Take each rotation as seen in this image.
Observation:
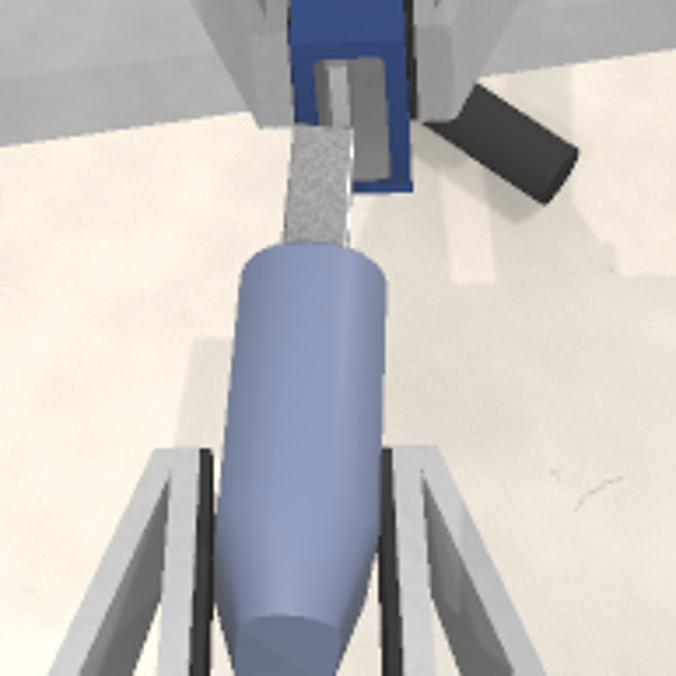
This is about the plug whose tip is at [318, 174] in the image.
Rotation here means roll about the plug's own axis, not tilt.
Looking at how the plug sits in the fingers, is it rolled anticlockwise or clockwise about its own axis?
clockwise
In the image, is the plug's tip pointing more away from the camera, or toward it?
away
